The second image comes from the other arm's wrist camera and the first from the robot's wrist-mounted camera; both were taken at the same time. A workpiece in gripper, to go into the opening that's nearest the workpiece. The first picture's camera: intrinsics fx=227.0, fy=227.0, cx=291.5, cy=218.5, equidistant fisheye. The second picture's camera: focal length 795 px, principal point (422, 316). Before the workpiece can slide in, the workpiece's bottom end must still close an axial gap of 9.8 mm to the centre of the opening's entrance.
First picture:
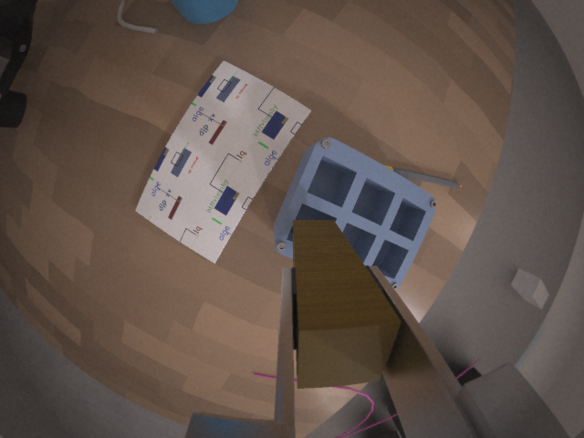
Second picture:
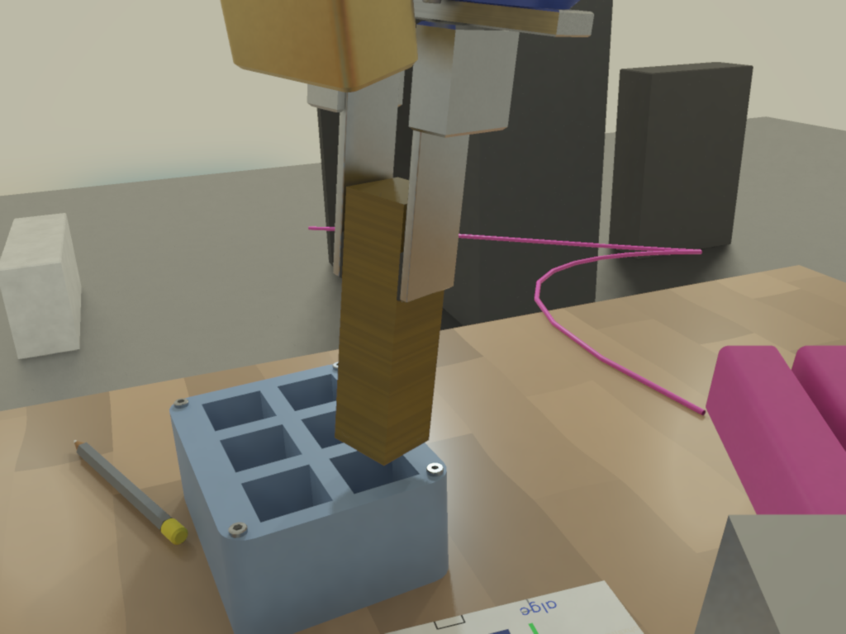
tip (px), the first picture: (312, 239)
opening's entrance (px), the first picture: (312, 228)
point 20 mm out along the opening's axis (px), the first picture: (318, 237)
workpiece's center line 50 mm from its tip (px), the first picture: (325, 282)
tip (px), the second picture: (382, 439)
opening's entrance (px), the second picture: (373, 466)
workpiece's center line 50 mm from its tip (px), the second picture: (391, 308)
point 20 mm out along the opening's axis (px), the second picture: (370, 417)
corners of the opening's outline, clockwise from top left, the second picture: (328, 458), (391, 441), (420, 474), (354, 494)
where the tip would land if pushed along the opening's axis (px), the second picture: (383, 462)
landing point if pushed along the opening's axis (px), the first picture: (310, 234)
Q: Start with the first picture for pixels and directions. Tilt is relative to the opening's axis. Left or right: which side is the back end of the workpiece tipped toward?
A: Left
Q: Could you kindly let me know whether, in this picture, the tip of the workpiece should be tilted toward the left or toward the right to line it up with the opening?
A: The tip should be tilted toward the left.
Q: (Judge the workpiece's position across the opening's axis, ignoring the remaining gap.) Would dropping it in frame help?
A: No
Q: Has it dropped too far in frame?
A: Yes
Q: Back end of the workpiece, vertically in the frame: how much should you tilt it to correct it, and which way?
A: 3.9°, up
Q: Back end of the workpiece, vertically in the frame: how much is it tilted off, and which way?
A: 3.9°, down
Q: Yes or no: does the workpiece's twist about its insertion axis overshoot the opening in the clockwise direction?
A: No
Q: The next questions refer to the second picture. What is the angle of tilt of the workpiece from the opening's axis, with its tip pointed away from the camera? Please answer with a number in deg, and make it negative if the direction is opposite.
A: 0.9
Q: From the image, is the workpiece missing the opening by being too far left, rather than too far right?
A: No
